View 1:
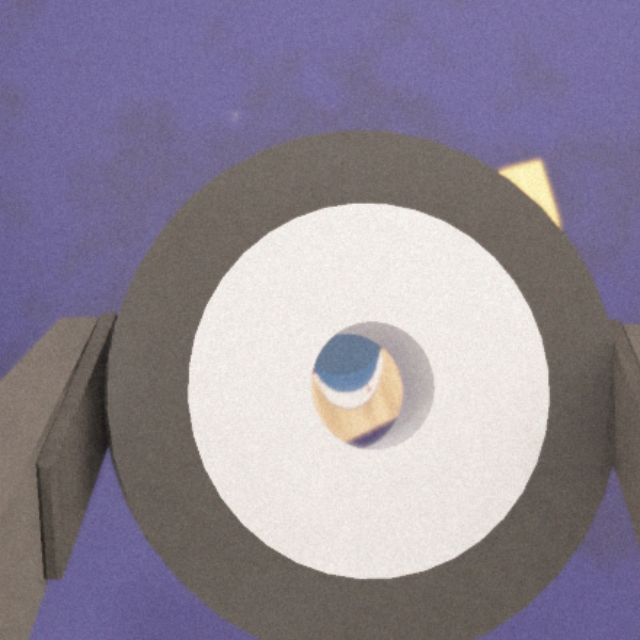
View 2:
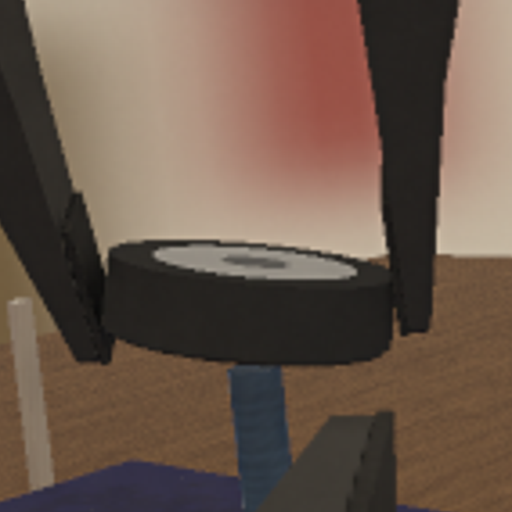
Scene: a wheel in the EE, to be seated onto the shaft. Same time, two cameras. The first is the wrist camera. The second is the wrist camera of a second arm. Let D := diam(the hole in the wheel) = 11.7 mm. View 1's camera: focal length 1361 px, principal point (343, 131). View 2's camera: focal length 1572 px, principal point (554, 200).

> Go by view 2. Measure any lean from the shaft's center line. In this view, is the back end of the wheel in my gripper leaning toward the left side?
No
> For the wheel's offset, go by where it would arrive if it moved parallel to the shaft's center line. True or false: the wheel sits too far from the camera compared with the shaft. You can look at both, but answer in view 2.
False
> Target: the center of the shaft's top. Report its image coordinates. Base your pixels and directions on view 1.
(340, 331)
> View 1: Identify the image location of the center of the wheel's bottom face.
(346, 391)
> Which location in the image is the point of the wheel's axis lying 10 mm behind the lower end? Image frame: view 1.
(366, 386)
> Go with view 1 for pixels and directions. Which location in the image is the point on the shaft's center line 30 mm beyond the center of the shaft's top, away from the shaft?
(336, 303)
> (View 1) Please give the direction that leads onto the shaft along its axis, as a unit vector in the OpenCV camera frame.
[0.01, 0.22, 0.98]
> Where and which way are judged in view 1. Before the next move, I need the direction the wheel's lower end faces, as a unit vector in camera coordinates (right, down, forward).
[-0.19, 0.23, 0.95]
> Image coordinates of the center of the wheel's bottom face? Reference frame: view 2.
(248, 336)
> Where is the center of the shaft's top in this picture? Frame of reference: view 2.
(254, 367)
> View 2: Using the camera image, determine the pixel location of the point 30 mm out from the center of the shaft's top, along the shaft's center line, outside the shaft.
(235, 198)
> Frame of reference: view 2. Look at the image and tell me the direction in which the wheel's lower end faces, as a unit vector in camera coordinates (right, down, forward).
[-0.12, 0.99, 0.09]
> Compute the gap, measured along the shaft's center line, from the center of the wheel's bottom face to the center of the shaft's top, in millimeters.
6.7 mm
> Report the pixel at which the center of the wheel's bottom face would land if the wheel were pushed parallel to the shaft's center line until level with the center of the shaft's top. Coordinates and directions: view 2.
(252, 374)
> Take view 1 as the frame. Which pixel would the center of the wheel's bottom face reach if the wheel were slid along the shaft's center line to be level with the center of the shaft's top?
(346, 393)
